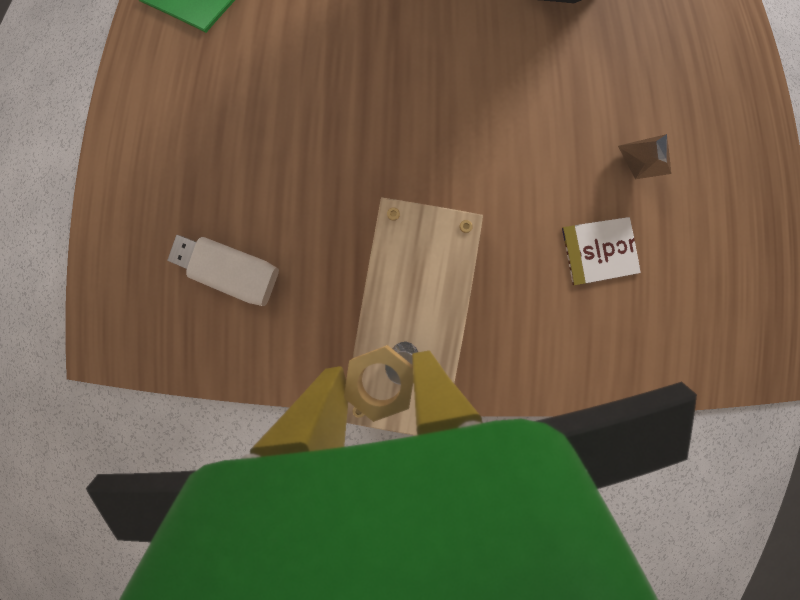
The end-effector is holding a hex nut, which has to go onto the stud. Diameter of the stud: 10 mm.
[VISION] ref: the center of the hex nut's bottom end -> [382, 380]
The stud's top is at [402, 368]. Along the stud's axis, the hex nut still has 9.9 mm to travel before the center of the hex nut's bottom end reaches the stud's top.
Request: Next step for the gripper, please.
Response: Shift the hex nut 4.9 mm to the right and 1.8 mm toward the top of the picture. Then push it straight on.
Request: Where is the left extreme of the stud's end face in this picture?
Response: [385, 367]
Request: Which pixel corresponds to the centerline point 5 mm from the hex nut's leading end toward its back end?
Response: [380, 382]
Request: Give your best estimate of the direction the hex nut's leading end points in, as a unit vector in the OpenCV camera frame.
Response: [0.06, 0.04, 1.00]
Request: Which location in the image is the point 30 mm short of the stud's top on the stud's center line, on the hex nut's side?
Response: [398, 387]
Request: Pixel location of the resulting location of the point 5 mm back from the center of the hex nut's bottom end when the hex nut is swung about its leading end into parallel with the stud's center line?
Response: [380, 383]
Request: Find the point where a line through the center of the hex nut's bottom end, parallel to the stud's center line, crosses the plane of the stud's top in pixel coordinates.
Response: [384, 374]
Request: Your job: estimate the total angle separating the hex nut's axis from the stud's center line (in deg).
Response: 2
